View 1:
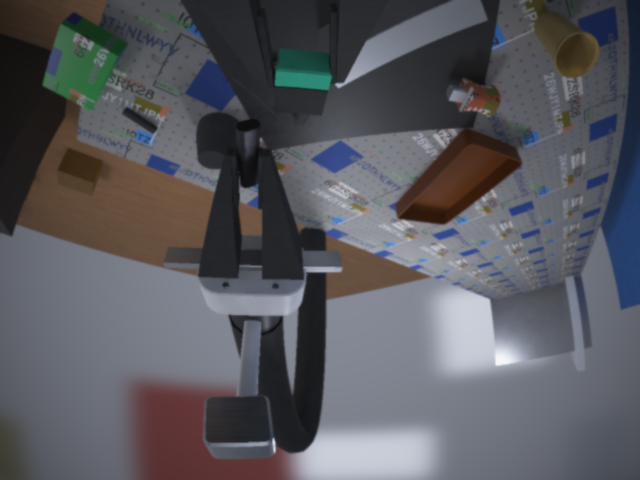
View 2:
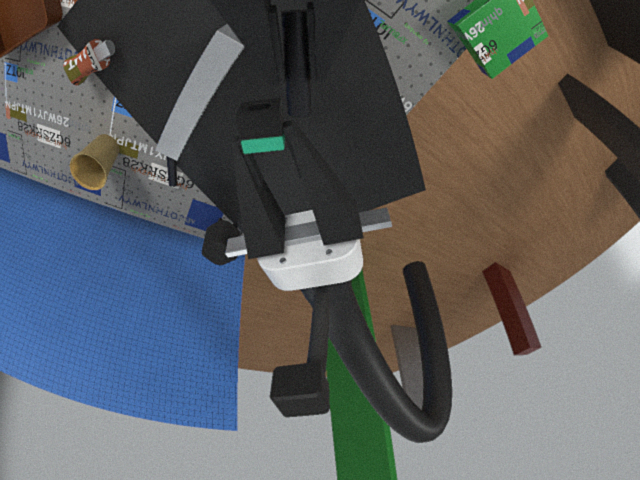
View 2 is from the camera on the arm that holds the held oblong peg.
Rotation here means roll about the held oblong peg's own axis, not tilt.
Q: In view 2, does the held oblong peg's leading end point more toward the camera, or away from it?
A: Away

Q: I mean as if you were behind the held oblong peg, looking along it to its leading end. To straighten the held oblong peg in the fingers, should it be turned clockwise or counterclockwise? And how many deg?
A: Counterclockwise, 22°

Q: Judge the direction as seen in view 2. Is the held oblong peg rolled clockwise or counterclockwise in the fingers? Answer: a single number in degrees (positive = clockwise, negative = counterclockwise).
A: 22

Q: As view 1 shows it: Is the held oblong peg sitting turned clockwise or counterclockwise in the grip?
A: Counterclockwise

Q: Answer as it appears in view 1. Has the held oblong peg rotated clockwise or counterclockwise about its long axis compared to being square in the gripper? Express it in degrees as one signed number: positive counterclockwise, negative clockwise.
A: 22
